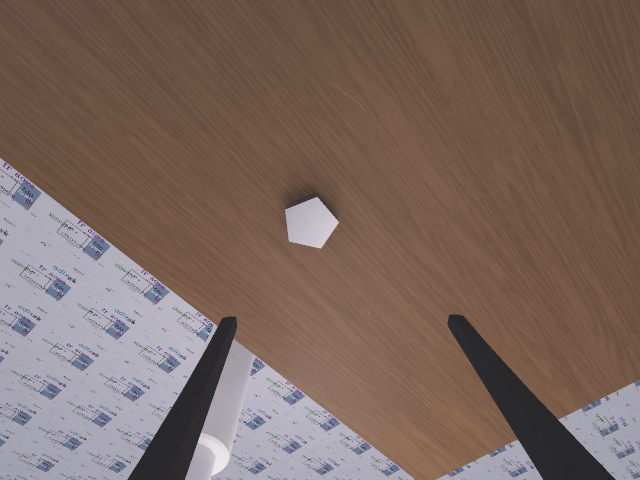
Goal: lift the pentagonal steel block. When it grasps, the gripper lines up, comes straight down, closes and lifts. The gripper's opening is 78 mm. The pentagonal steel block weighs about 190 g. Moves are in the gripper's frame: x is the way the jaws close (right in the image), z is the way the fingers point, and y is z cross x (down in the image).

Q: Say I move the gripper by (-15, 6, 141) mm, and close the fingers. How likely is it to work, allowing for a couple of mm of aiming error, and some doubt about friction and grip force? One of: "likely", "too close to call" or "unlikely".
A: too close to call

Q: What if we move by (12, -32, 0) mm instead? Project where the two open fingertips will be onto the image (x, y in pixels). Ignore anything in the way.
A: (264, 239) and (502, 239)

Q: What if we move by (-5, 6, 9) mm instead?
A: (232, 318) and (424, 316)

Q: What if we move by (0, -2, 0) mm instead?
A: (236, 317) and (448, 315)

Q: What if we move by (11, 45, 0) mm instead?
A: (273, 407) and (454, 404)

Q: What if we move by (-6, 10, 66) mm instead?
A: (255, 261) and (386, 261)

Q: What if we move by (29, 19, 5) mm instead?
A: (315, 351) and (502, 348)

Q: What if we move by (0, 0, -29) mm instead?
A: (210, 391) and (494, 386)
